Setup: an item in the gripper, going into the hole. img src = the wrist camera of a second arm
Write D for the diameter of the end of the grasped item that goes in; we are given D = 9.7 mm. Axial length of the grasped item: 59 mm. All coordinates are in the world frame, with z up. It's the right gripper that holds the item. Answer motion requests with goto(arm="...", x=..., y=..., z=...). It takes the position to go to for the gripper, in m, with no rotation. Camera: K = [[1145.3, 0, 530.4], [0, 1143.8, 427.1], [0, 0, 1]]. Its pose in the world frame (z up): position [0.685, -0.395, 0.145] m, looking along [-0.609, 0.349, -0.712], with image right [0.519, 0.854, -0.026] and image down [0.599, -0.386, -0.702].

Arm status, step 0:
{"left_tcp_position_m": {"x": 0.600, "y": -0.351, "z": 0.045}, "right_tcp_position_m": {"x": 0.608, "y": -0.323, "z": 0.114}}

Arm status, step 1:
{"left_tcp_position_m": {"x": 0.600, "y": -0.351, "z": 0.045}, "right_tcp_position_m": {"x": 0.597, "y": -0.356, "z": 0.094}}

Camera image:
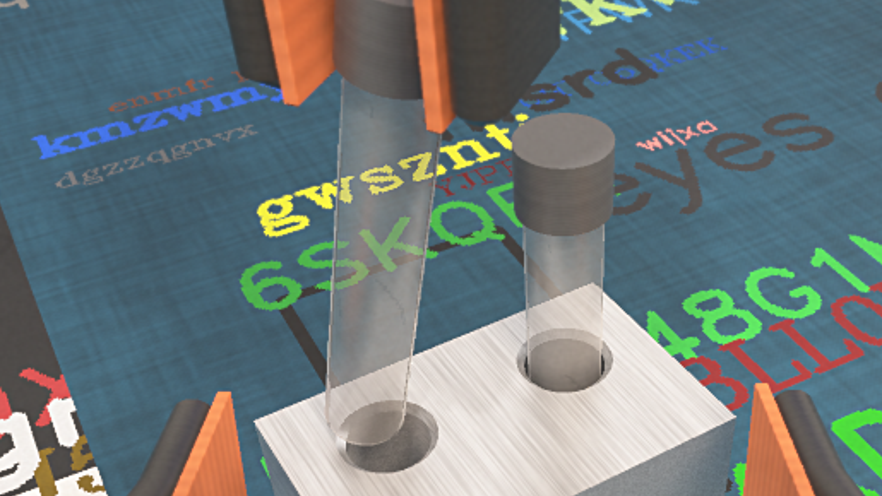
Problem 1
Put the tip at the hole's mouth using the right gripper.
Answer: goto(arm="right", x=0.599, y=-0.354, z=0.092)

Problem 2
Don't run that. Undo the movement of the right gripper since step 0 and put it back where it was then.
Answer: goto(arm="right", x=0.608, y=-0.323, z=0.114)

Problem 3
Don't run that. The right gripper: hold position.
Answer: goto(arm="right", x=0.597, y=-0.356, z=0.094)
